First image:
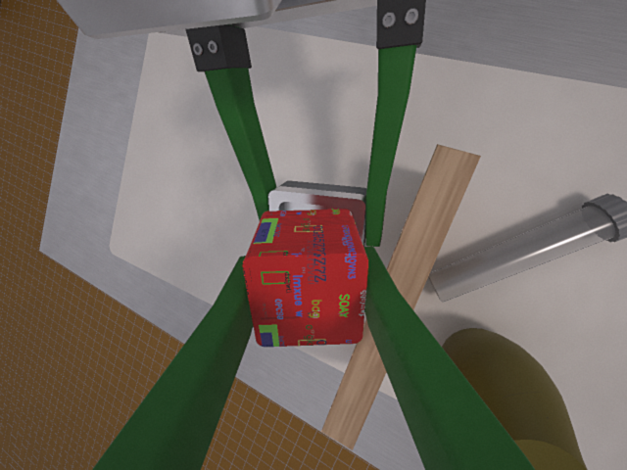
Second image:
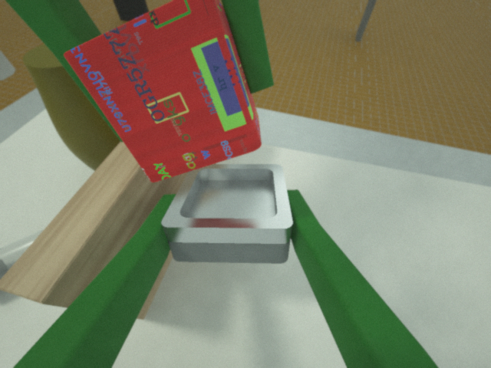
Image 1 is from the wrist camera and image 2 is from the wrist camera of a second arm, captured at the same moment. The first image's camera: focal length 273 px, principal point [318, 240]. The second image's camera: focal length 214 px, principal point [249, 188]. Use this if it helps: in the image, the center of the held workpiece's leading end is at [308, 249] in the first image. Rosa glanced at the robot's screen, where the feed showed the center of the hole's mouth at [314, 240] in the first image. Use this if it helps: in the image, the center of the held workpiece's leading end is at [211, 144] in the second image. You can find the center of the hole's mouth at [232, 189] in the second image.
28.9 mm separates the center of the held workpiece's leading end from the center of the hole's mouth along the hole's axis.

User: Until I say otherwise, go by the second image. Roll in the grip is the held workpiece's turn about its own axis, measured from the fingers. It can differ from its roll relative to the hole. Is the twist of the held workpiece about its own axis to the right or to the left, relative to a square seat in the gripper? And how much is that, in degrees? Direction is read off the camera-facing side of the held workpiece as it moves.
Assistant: Left, 3°
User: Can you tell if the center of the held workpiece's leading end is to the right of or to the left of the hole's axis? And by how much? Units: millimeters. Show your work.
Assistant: Leading end at [211, 144], hole at [232, 189]
Gap along the axis ≈ 28.9 mm
Pushed straight in, it lands at [218, 200]
Its miss has a component of 14.5 px to the left
Scale that way ≈ 2.01 px/mm
Offset = 14.5 / 2.01 = 7.2 mm
=> Left, 7.2 mm
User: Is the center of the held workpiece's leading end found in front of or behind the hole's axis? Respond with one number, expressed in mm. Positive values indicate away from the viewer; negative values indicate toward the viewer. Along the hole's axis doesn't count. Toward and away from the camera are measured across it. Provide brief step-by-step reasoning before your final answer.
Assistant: The second image: leading end at [211, 144], hole at [232, 189]
The first image: leading end at [308, 249], hole at [314, 240]
Let g be the gap along the axis, d the offset away from the second image's camera, and s the offset to the right in the second image
s ≈ -7.2 mm
In the second image it looks 18.9 mm out along the axis: 0.83 g + 0.56 d + 0.02 s = 18.9
In the first image it looks 0.1 mm across the axis (right is positive): 0.64 d - 0.77 s = 0.1
Solving: g = 28.7 mm, d = -8.5 mm
=> -8.5
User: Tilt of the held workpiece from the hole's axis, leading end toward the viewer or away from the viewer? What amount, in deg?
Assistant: Toward, 4°
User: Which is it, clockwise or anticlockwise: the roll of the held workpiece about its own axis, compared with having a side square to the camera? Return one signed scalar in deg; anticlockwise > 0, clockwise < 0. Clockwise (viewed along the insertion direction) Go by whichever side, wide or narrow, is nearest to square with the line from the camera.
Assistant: -17
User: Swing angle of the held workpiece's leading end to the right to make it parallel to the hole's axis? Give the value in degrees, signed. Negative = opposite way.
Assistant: -17
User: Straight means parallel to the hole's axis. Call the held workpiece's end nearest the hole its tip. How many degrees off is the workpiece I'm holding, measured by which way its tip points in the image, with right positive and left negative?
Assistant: 17°
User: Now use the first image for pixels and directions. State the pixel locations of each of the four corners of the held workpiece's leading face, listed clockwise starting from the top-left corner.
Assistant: [260, 211], [352, 208], [349, 282], [270, 285]
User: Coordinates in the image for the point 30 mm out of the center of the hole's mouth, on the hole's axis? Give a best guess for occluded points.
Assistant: [297, 266]
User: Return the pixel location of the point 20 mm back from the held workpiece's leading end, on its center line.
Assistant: [308, 273]
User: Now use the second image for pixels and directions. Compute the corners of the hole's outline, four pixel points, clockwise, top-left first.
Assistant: [199, 168], [272, 168], [278, 218], [176, 217]
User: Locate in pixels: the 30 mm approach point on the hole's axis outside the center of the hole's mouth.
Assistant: [227, 133]
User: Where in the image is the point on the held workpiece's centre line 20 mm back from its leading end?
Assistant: [188, 94]
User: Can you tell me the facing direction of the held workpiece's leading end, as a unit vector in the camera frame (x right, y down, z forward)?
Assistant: [0.32, 0.80, 0.51]
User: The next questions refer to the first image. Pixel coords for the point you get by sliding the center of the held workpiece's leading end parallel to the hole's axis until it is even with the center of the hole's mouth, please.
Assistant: [323, 226]
